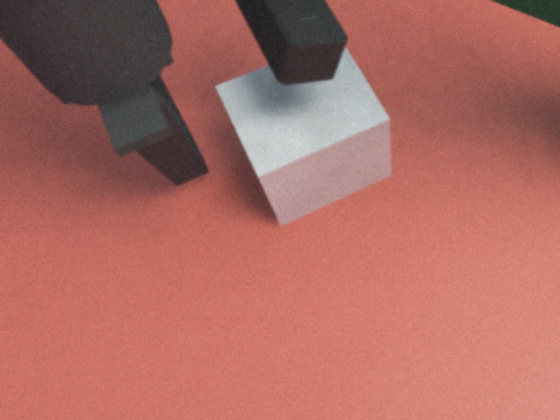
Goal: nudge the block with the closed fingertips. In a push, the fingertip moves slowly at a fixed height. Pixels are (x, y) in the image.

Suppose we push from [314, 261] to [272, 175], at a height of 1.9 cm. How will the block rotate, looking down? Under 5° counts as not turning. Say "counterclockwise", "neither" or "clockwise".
clockwise
